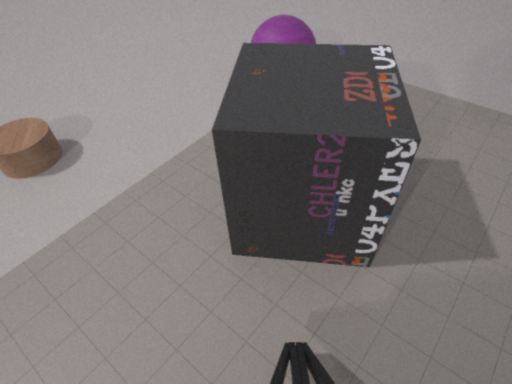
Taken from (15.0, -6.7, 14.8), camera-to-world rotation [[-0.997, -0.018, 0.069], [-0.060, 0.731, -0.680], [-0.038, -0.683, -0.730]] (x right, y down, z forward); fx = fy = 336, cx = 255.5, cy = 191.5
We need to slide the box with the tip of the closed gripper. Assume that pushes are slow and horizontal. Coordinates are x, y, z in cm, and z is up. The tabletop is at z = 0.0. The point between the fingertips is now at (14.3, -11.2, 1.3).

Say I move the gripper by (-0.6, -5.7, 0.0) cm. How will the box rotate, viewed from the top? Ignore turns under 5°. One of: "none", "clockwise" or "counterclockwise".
none
